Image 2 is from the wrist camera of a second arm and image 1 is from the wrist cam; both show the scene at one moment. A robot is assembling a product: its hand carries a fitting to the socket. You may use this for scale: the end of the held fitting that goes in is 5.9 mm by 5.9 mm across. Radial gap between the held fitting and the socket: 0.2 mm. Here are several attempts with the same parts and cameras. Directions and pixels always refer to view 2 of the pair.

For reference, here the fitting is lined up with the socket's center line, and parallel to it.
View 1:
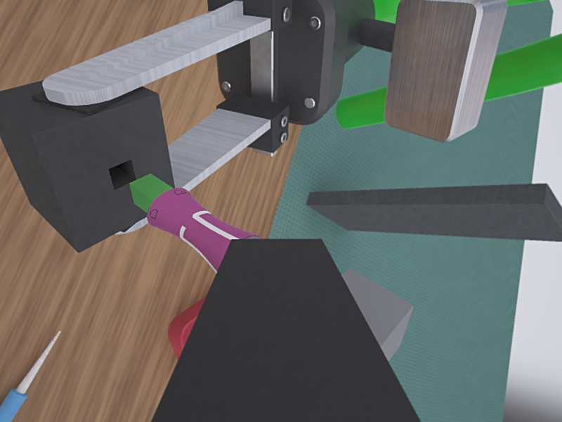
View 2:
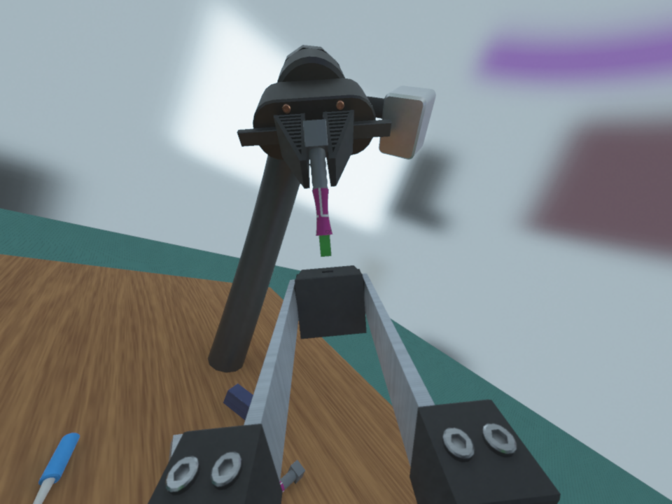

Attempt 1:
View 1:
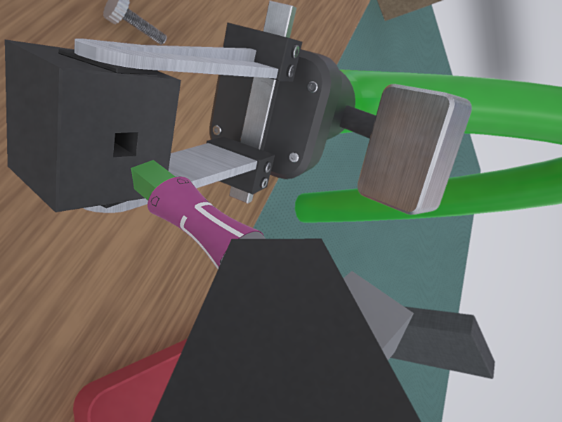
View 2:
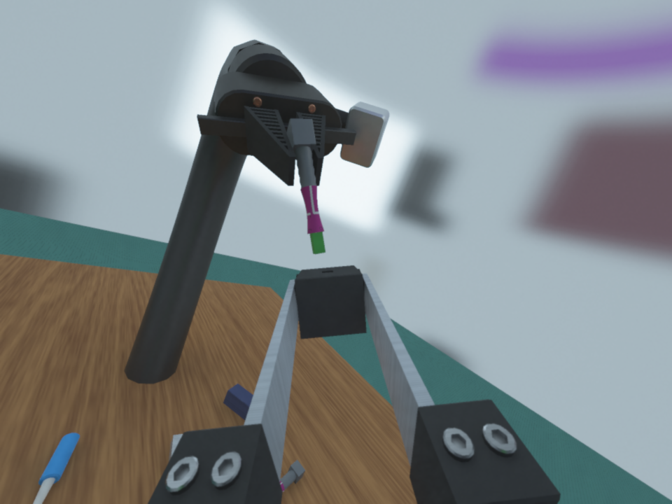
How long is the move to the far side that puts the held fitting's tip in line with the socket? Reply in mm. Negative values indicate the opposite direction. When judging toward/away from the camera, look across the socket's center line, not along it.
-1.3
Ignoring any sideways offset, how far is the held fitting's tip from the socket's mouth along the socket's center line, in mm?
10.5 mm
